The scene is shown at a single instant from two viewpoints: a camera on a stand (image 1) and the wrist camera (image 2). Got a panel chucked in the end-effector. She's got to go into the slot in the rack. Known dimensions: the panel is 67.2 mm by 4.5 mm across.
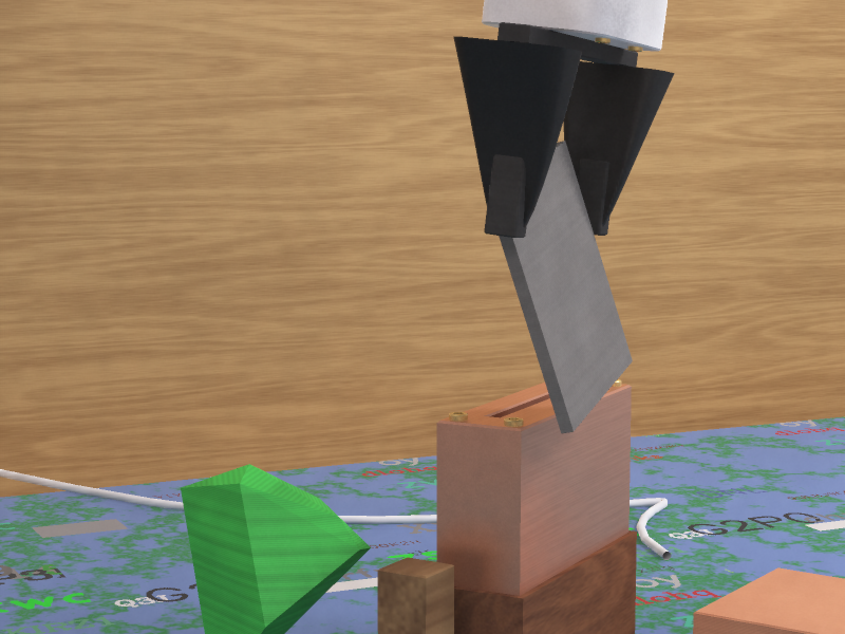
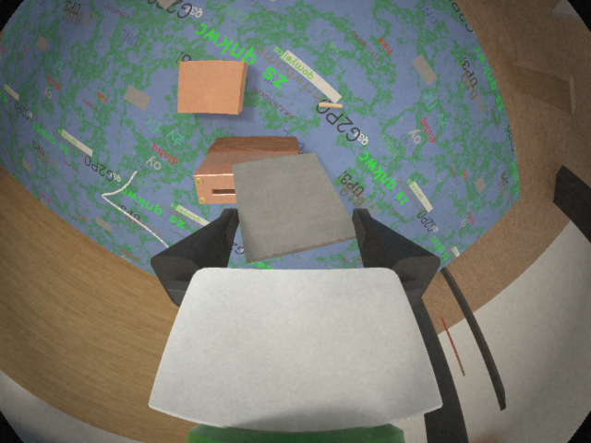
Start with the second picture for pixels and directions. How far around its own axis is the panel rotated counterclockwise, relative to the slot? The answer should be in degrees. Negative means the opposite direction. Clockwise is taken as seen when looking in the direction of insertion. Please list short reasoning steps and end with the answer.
Across its leading end, its midline runs from (232, 166) to (313, 154)
Matched to the slot, that would run from (232, 164) to (313, 156)
So it's rolled about 3° counterclockwise
So: 3
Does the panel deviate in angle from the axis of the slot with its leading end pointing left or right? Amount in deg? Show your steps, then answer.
Leading end at (274, 159)
50 mm back along its center line: (290, 205)
If it were straight, that would be at (273, 191)
The difference has a component of 19.6 px right
At about 1.59 px/mm, that's 19.6 / 1.59 = 12.3 mm
Its back end leans asin(12.3 / 50) = 14° that way, so its leading end points left
So: 14 deg left
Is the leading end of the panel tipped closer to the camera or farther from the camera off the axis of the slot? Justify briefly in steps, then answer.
Leading end at (274, 159)
50 mm back along its center line: (290, 205)
If it were straight, that would be at (273, 191)
The difference has a component of 13.6 px farther from the camera
At about 1.35 px/mm, that's 13.6 / 1.35 = 10.1 mm
Its back end leans asin(10.1 / 50) = 12° that way, so its leading end points closer to the camera
So: closer
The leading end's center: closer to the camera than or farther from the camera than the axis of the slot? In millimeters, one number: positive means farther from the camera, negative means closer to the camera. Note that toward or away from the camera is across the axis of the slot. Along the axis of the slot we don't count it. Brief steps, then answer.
The second picture: leading end at (274, 159), slot at (248, 191)
The first picture: leading end at (598, 396), slot at (533, 401)
Let g be the gap along the axis, d the offset away from the second picture's camera, and s the offset to the right in the second picture
s ≈ 18.4 mm
In the second picture it looks -29.2 mm out along the axis: 0.53 g + 0.85 d - 0.07 s = -29.2
In the first picture it looks 1.9 mm out along the axis: 0.98 g + 0.1 d - 0.15 s = 1.9
Solving: g = 8.7 mm, d = -38.2 mm
So: -38.2
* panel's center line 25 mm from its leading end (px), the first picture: (577, 328)
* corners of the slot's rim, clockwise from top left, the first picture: (486, 415), (564, 386), (576, 387), (499, 417)
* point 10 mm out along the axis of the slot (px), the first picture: (533, 373)
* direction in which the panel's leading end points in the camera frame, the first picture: [0.30, 0.93, 0.21]
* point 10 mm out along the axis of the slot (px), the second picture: (246, 197)
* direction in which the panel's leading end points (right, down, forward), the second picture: [-0.27, -0.78, 0.57]
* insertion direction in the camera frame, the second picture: [-0.08, -0.63, 0.78]
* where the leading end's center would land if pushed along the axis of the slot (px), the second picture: (274, 155)
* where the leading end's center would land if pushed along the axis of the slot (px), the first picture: (598, 420)
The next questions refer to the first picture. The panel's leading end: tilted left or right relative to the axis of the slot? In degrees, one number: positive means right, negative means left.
17
